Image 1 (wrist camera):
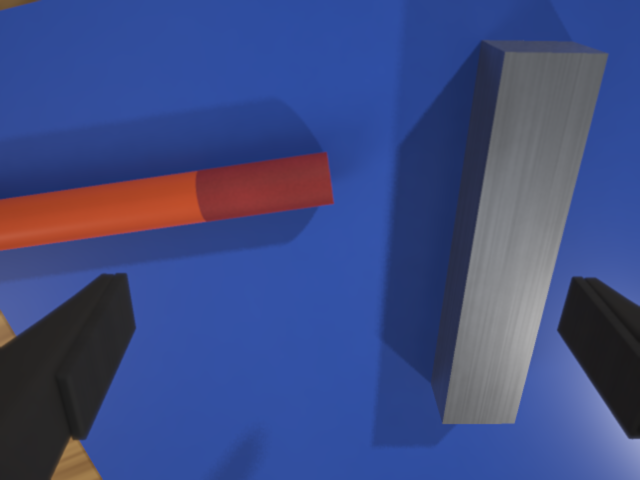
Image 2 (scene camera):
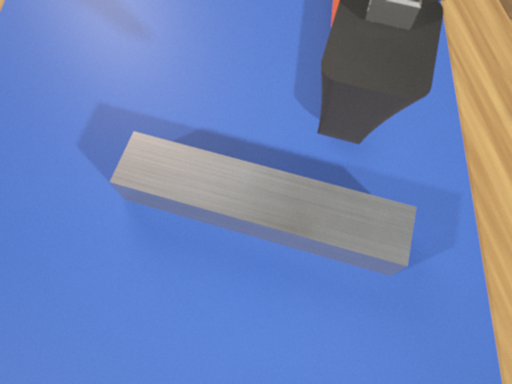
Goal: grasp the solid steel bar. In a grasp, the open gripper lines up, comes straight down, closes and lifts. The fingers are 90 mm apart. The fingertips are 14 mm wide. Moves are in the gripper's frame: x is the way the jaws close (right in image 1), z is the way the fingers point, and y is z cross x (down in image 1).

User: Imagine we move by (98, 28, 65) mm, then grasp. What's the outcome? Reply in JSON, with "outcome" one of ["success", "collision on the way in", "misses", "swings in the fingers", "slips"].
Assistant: {"outcome": "collision on the way in"}
